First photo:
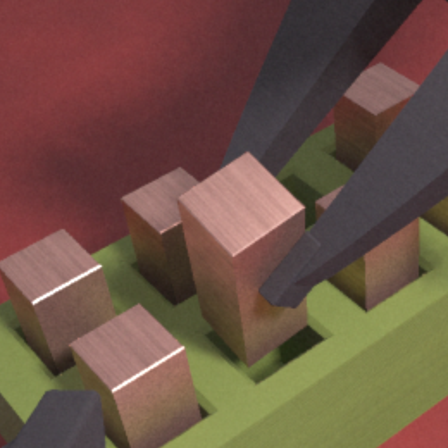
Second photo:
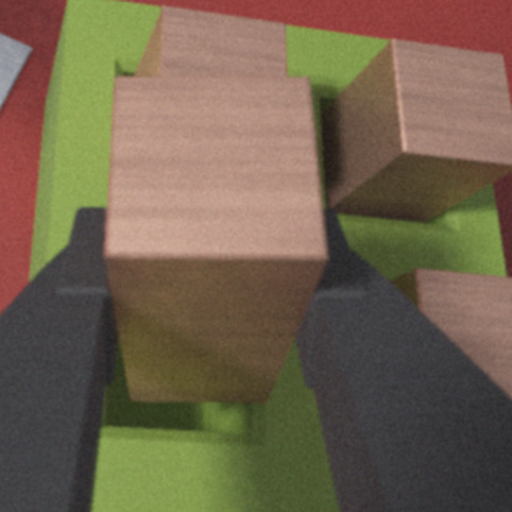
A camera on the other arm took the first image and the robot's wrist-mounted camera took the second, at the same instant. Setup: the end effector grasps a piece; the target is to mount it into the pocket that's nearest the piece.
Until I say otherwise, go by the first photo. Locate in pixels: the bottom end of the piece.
(254, 321)
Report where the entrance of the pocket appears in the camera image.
(263, 332)
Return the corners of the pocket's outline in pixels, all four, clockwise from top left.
(203, 330), (271, 289), (324, 334), (255, 379)
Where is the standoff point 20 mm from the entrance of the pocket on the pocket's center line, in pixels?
(256, 285)
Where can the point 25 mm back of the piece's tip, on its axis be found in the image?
(249, 278)
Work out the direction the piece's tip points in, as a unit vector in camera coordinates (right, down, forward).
[-0.01, 0.48, 0.88]
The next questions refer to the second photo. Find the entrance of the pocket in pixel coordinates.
(183, 351)
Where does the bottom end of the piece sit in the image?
(197, 336)
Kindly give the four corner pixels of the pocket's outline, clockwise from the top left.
(114, 272), (252, 284), (255, 433), (106, 425)
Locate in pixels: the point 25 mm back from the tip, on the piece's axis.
(202, 283)
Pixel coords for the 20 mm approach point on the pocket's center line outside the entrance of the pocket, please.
(215, 331)
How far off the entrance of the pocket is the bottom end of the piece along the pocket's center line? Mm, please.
5.4 mm
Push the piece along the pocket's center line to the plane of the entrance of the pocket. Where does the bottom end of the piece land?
(189, 341)
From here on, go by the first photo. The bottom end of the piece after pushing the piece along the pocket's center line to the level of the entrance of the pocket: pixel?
(256, 333)
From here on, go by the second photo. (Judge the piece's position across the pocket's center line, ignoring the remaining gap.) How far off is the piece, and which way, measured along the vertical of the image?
1.7 mm toward the top
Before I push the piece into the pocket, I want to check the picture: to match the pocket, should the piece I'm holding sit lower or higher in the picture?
lower
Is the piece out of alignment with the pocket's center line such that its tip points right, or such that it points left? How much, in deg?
13 degrees right
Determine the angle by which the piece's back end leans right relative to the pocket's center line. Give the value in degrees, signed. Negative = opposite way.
-13
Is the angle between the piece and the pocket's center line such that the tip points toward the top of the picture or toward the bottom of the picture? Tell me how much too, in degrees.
7 degrees down
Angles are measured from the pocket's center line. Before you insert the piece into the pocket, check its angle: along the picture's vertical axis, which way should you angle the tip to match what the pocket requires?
Up
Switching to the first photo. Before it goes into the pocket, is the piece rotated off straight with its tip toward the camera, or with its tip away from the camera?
It's rotated with its tip away from the camera.
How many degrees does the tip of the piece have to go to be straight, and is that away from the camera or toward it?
15°, toward the camera
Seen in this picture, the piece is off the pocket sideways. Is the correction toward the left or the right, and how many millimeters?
Toward the right, 2.1 mm
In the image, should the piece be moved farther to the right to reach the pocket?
Yes
